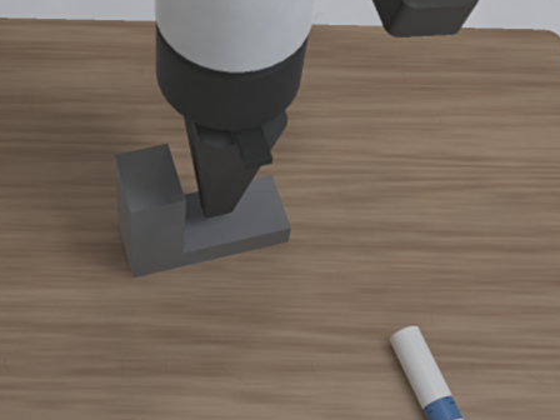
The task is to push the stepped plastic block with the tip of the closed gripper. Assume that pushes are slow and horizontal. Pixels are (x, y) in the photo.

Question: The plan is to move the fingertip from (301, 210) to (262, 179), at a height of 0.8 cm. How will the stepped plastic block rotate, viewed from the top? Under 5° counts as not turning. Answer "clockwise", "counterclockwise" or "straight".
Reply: counterclockwise
